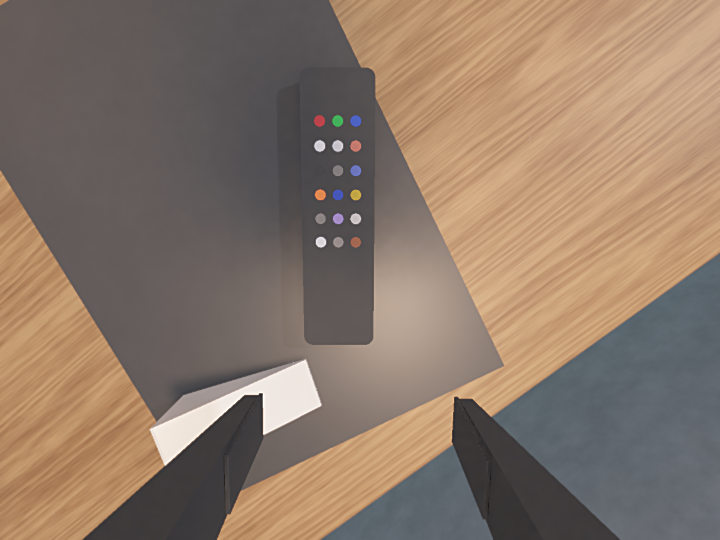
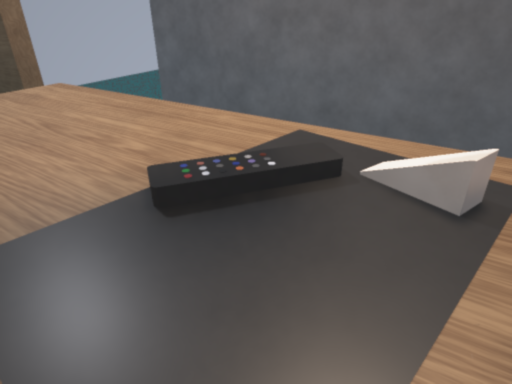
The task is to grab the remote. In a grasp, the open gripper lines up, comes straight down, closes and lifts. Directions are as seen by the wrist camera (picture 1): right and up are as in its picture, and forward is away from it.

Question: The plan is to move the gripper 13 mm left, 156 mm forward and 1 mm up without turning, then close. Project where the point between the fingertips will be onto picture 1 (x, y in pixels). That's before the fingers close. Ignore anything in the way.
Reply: (341, 336)

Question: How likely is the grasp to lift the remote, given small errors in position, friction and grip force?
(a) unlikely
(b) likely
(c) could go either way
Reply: b
